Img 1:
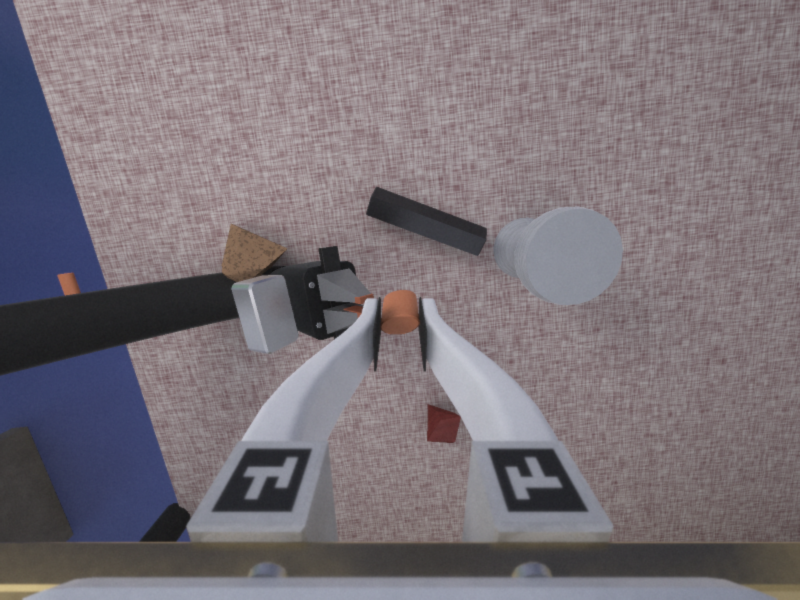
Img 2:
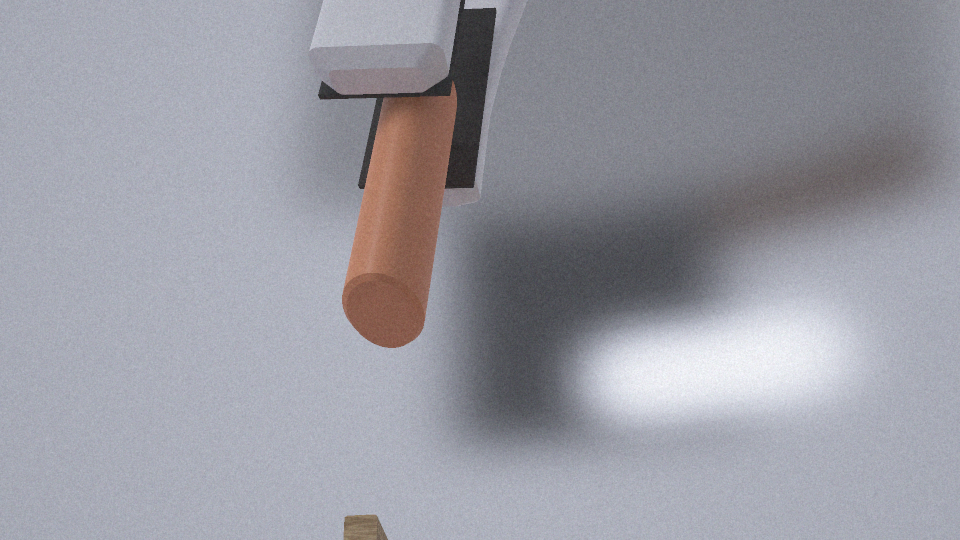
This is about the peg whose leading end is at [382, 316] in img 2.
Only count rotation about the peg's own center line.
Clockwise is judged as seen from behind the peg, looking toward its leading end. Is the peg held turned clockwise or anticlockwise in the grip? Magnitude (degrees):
Anticlockwise, 9°
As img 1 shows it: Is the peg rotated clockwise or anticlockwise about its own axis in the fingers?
Anticlockwise
